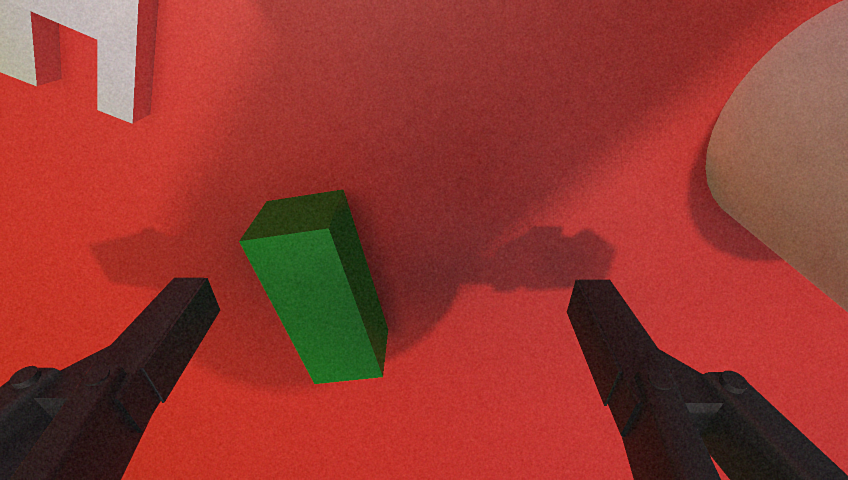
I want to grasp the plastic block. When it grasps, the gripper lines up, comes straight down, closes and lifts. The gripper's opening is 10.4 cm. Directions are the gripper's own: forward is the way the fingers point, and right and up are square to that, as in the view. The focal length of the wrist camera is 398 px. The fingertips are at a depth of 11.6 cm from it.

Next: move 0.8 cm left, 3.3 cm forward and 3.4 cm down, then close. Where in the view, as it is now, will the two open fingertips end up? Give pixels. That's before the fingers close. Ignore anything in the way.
(256, 302) and (510, 304)

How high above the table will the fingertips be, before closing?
0.3 cm

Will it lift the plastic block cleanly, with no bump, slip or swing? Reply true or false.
true
